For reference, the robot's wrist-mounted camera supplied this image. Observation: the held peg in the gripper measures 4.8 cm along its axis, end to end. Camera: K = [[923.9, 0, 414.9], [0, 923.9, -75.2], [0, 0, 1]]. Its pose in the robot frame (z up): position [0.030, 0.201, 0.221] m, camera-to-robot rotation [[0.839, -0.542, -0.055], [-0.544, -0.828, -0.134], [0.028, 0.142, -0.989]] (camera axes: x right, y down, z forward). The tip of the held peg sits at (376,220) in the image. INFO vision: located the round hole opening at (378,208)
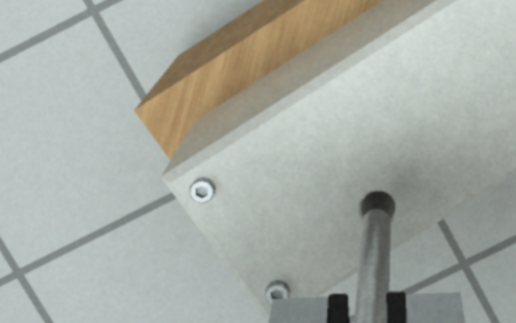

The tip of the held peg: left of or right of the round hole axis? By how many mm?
0.2 mm left
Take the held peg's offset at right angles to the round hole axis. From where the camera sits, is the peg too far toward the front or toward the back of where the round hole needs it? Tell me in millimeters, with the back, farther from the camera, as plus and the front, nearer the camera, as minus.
-0.7 mm
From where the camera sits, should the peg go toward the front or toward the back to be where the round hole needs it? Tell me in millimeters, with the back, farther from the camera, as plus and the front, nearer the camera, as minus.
+0.7 mm
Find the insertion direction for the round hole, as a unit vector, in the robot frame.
[0.00, 0.00, -1.00]
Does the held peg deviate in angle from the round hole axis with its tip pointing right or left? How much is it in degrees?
1 deg right
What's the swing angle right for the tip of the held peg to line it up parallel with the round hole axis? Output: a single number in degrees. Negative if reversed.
-1
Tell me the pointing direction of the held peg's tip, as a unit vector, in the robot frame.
[0.01, 0.00, -1.00]
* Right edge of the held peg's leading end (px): (387,221)
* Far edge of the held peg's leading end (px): (376,230)
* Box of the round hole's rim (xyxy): [360, 191, 395, 224]
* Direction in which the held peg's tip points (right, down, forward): [-0.02, -0.14, 0.99]
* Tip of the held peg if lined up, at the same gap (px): (377,224)
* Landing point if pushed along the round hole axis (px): (377,204)
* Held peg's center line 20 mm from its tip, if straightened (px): (375,283)
